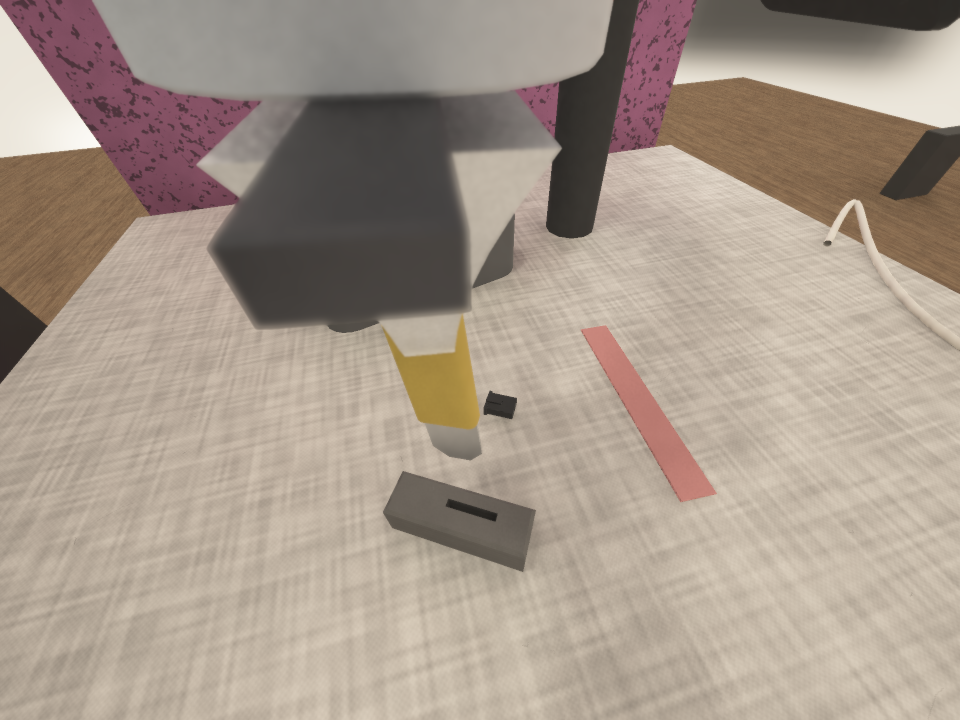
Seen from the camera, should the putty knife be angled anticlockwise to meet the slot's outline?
No
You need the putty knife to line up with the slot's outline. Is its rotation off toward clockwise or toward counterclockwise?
It's off toward counterclockwise.
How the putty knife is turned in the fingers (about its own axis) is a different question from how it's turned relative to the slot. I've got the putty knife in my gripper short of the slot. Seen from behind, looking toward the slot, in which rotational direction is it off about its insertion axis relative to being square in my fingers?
Clockwise
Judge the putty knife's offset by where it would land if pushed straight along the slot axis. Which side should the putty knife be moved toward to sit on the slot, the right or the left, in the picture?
right
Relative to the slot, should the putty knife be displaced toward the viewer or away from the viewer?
Toward the viewer
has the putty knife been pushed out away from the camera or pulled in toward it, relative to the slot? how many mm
pushed out away from the camera, 13.3 mm
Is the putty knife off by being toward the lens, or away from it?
Away from the lens, 13.3 mm.
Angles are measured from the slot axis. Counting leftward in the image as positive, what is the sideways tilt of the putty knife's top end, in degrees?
4°
